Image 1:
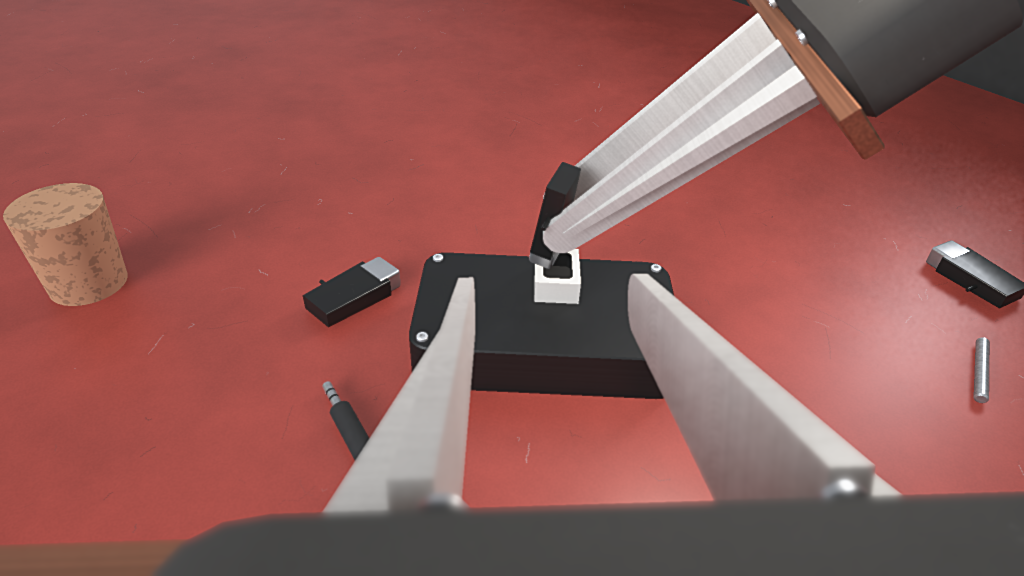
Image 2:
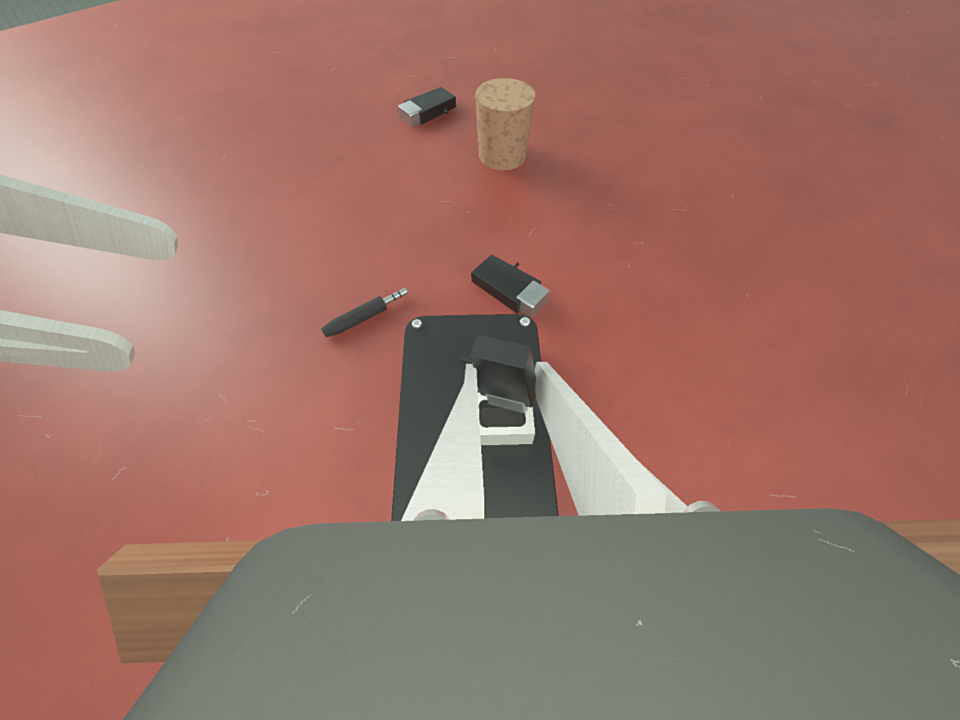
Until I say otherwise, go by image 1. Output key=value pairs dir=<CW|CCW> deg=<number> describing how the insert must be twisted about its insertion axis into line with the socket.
dir=CCW deg=20

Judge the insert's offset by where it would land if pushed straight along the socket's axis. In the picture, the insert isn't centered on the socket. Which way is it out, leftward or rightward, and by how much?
Leftward, 5.1 mm

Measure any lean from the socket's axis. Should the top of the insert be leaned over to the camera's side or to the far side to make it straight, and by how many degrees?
To the far side, 8 degrees.

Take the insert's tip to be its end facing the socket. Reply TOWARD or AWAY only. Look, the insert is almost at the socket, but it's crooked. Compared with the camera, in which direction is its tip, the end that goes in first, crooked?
AWAY

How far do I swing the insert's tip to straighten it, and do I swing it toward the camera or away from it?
8°, toward the camera

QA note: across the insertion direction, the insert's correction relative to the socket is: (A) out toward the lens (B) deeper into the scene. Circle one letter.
A

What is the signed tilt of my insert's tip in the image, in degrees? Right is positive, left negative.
-7°

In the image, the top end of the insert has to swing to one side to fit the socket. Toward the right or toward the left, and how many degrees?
Toward the left, 7°

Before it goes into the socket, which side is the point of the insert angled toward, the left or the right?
It's angled toward the left.

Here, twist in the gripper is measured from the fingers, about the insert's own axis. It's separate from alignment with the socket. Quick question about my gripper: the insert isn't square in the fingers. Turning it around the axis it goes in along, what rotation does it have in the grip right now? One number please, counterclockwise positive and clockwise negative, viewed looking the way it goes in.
-19°

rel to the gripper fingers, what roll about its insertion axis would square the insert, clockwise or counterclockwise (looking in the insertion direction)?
counterclockwise
